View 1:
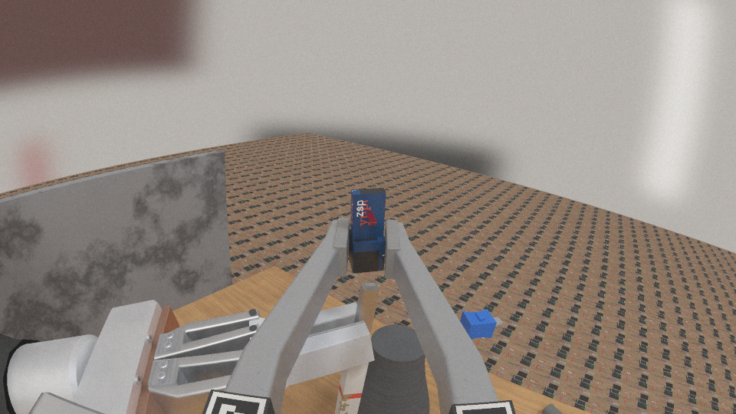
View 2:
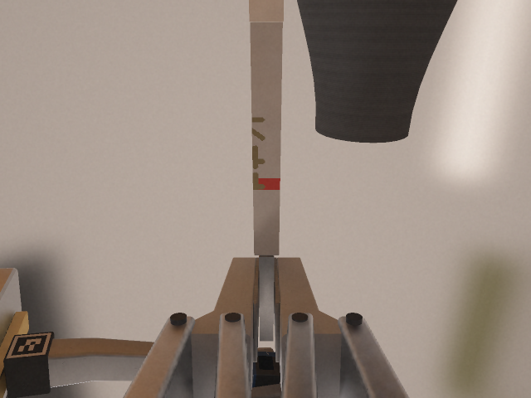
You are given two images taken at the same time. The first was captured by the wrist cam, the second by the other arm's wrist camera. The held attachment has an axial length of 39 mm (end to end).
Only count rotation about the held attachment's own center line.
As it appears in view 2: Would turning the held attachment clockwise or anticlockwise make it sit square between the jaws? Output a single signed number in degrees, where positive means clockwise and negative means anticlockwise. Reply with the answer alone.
-13
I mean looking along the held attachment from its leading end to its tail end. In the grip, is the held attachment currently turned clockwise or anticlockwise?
clockwise
